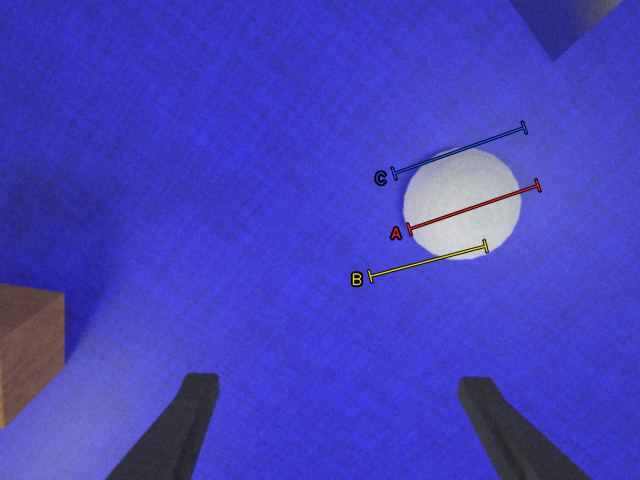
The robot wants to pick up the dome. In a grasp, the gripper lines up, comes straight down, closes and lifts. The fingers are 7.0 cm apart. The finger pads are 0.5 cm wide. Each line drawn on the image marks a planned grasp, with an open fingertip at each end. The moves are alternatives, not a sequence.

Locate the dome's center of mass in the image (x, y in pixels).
(466, 209)

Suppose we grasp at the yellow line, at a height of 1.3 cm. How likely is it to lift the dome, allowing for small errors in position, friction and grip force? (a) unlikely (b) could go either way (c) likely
a

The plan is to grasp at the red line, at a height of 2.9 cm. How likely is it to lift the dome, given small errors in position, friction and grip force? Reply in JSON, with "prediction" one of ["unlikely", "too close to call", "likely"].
{"prediction": "unlikely"}
